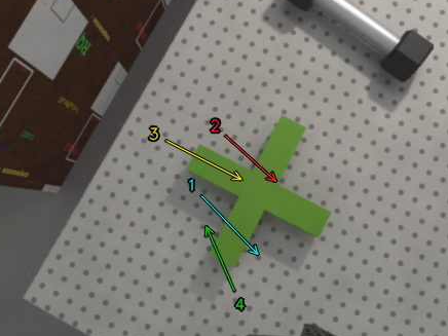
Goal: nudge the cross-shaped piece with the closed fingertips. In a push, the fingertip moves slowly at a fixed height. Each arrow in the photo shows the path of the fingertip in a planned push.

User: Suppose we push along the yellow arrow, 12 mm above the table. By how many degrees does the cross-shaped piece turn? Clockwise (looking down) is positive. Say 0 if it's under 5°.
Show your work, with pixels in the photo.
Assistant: The push goes from (166, 140) to (241, 179).
In the photo, it goes mostly right.
The center of mass is at (257, 191).
The push's line passes through the center of mass.
Pushing right, through the center of mass, slides it with almost no turn.
Answer: 0
